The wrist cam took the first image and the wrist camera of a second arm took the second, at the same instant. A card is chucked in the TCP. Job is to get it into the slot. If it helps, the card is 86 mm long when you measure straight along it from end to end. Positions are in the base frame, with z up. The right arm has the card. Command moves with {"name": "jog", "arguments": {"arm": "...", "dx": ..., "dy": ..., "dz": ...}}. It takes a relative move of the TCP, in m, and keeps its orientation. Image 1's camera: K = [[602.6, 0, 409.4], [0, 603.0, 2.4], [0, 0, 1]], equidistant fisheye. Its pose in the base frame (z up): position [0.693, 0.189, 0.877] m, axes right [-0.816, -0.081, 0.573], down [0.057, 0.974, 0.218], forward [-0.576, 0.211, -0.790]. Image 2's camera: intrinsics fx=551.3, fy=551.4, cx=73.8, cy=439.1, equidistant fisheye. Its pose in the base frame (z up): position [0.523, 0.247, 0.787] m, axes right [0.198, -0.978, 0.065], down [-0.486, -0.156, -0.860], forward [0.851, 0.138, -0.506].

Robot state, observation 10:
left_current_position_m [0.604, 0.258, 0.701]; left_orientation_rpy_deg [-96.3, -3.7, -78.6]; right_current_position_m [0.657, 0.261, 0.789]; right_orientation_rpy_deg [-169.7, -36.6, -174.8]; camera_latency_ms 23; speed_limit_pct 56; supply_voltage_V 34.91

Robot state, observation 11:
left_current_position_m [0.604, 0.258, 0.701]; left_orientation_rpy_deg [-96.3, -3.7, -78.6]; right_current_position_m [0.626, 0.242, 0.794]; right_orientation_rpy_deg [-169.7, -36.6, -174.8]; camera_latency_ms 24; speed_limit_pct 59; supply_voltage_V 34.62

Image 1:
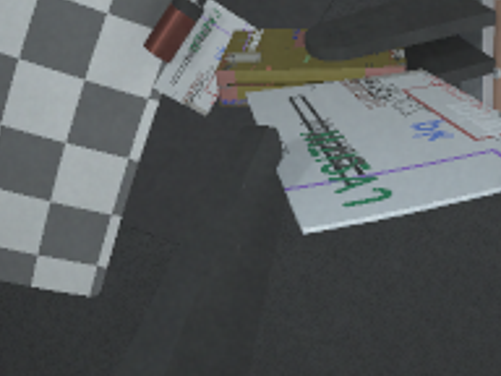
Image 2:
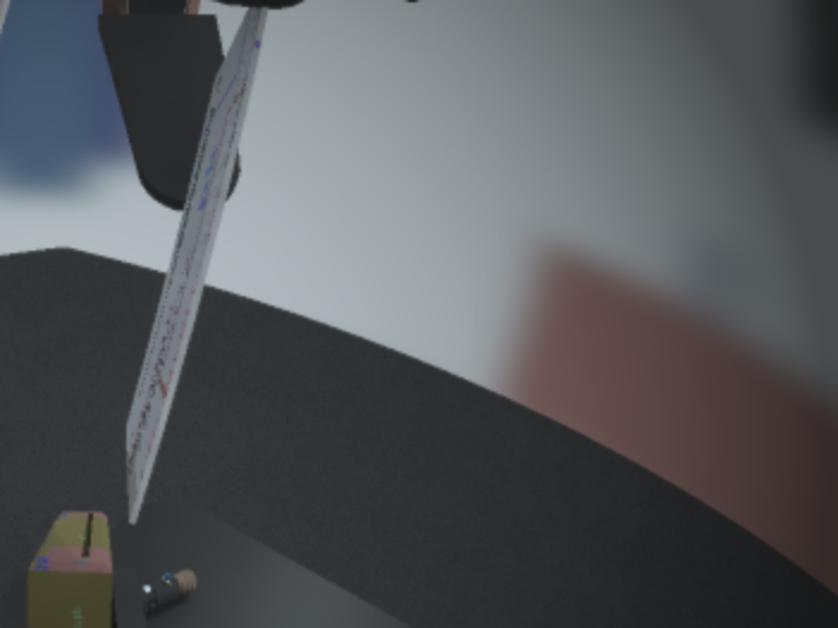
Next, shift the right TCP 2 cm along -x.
{"name": "jog", "arguments": {"arm": "right", "dx": -0.020, "dy": 0.000, "dz": 0.000}}

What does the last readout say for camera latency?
24 ms
